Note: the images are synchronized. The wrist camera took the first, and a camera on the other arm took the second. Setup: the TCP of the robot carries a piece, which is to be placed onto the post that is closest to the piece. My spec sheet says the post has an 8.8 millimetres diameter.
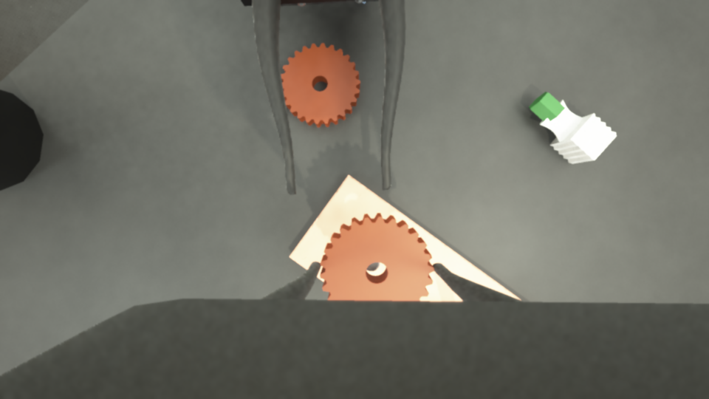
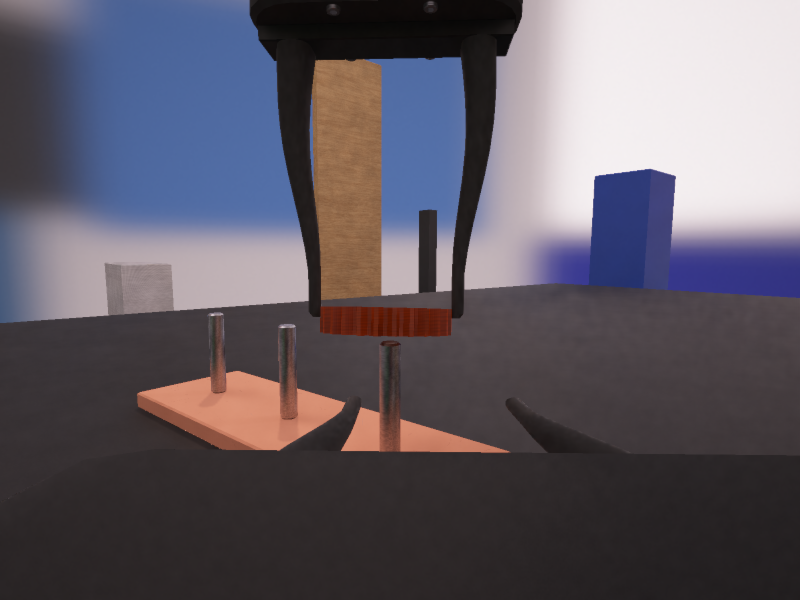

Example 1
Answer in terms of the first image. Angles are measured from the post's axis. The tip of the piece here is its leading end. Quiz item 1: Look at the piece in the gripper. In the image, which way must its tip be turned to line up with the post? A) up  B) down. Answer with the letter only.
B
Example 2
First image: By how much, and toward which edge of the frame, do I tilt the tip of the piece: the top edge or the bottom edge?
8° toward the bottom edge
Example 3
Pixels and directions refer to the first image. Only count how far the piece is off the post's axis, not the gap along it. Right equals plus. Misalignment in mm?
2 mm
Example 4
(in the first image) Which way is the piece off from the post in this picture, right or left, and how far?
Right, 2 mm
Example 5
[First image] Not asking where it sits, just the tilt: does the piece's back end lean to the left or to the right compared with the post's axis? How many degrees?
1 degree left
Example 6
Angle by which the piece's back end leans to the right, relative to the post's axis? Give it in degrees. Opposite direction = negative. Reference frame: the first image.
-1
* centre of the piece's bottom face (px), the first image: (375, 265)
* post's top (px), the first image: (371, 263)
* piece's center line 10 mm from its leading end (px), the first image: (376, 272)
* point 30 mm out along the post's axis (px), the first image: (375, 278)
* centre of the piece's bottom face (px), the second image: (385, 333)
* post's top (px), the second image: (390, 342)
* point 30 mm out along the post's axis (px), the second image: (390, 269)
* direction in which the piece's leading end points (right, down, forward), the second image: [-0.02, 1.00, -0.01]
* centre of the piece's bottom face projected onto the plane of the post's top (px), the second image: (385, 342)
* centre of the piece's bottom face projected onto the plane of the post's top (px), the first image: (375, 263)
